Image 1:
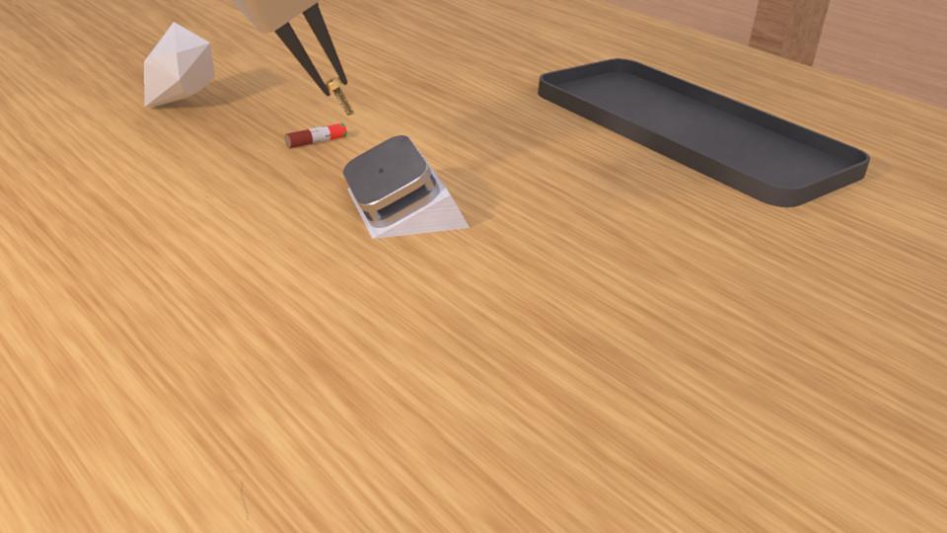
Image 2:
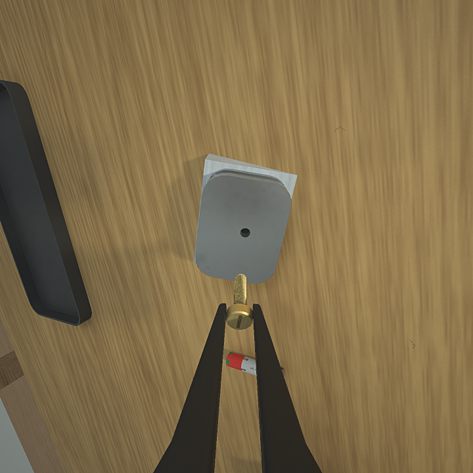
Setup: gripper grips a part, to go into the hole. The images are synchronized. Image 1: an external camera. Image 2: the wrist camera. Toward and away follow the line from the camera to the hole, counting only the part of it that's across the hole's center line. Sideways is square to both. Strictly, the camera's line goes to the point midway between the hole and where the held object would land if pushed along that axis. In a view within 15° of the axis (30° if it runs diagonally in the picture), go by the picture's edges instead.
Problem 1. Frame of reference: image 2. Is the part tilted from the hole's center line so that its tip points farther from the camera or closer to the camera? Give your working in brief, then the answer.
If it were straight, the part would be seen about 32° from end-on
It's seen about 41° from end-on
Its back end leans 41 - 32 = 9° farther from the camera, so its tip points closer to the camera
So: closer
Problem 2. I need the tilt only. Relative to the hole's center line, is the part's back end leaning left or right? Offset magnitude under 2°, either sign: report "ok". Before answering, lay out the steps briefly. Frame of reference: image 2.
Tip at [241, 278]
20 mm back along its center line: [239, 316]
If it were straight, that would be at [240, 309]
The difference has a component of 0.4 px left
At about 2.86 px/mm, that's 0.4 / 2.86 = 0.1 mm
Its back end leans asin(0.1 / 20) = 0° that way
So: ok
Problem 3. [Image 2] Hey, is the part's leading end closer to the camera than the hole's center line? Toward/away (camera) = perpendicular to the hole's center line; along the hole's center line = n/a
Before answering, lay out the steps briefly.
Image 2: tip at [241, 278], hole at [245, 232]
Image 1: tip at [351, 114], hole at [380, 170]
Let g be the gap along the axis, d the offset away from image 2's camera, and s the offset to the right in image 2
s ≈ -1.4 mm
In image 2 it looks 18.9 mm out along the axis: 0.38 g + 0.92 d + 0.01 s = 18.9
In image 1 it looks 36.3 mm out along the axis: 0.87 g + 0.48 d - 0.08 s = 36.3
Solving: g = 39.2 mm, d = 4.4 mm
So: no
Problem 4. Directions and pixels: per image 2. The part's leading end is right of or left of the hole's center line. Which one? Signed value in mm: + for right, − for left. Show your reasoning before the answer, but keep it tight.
Tip at [241, 278], hole at [245, 232]
Gap along the axis ≈ 39.0 mm
Pushed straight in, it lands at [242, 240]
Its miss has a component of 2.6 px left
Scale that way ≈ 1.83 px/mm
Offset = 2.6 / 1.83 = 1.4 mm
So: -1.4
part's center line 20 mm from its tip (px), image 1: [333, 84]
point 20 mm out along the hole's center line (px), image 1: [366, 144]
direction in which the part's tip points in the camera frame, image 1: [0.43, 0.77, 0.48]
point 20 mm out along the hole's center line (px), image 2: [245, 248]
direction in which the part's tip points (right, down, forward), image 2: [0.04, -0.54, 0.84]
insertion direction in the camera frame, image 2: [0.03, -0.40, 0.92]
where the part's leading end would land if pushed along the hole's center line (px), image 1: [380, 167]
